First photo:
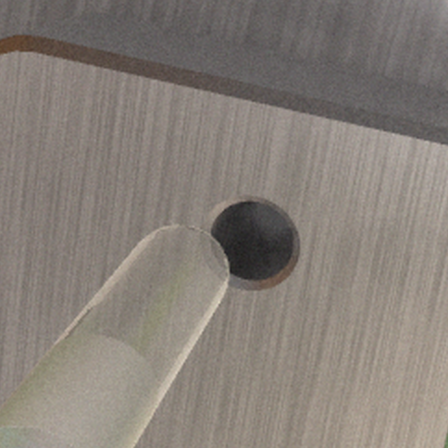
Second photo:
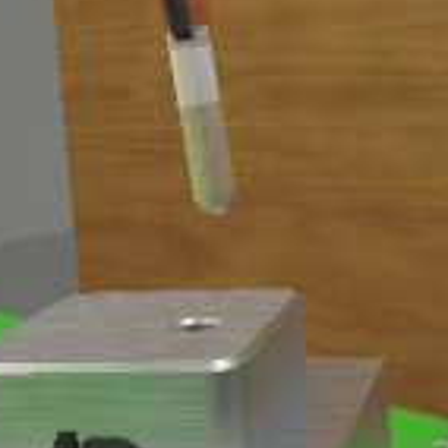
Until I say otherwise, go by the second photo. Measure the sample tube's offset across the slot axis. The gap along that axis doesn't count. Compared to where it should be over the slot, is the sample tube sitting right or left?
right

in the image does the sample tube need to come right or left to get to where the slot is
left

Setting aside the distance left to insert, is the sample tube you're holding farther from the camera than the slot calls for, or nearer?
Nearer

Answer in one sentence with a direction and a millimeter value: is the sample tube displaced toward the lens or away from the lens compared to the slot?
It is displaced 2.4 mm toward the lens.

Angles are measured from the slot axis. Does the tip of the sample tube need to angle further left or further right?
Further left
